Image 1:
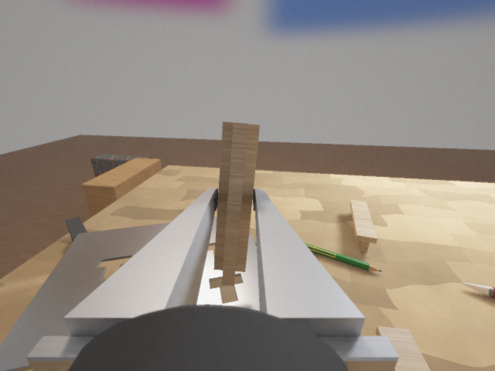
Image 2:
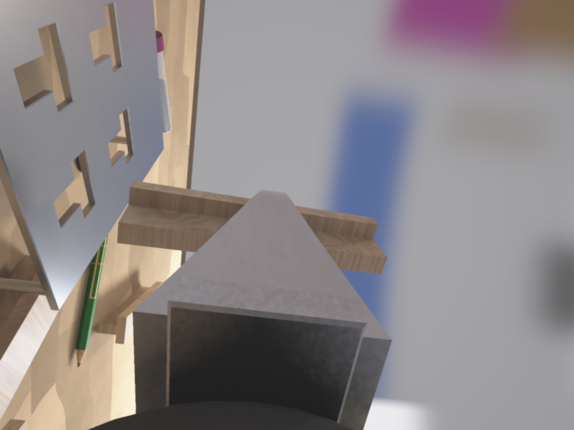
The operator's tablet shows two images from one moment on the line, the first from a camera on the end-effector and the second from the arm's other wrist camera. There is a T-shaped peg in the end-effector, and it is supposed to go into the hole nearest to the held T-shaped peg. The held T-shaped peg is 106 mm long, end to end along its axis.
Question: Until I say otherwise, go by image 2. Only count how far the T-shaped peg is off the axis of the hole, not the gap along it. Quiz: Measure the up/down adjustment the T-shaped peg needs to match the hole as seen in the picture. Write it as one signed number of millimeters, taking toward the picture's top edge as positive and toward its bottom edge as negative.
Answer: +7 mm
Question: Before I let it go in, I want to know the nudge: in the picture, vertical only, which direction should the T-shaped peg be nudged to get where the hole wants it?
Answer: Up
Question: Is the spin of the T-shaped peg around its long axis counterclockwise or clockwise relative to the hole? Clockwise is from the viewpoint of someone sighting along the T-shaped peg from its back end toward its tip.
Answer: Clockwise
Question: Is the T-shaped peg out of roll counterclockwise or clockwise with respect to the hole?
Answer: Clockwise
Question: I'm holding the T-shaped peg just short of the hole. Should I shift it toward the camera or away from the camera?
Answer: I should shift it away from the camera.
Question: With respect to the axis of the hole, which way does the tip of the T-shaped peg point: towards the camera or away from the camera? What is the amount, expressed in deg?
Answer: Towards, 10°
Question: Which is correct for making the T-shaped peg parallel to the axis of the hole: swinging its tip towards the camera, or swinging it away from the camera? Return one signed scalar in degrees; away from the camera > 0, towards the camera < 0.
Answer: 10
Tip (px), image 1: (229, 274)
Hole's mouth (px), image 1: (227, 288)
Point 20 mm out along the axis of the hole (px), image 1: (226, 268)
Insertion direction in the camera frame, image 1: [0.00, 0.92, 0.40]
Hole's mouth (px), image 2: (75, 195)
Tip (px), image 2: (125, 218)
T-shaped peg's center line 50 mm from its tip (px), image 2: (252, 235)
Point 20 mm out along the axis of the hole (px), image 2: (125, 201)
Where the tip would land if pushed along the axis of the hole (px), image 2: (62, 211)
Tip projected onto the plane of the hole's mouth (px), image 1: (230, 298)
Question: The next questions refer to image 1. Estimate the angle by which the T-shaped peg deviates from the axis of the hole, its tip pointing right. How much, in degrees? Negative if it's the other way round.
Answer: -6
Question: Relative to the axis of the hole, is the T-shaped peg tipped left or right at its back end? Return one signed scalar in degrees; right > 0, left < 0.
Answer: 6
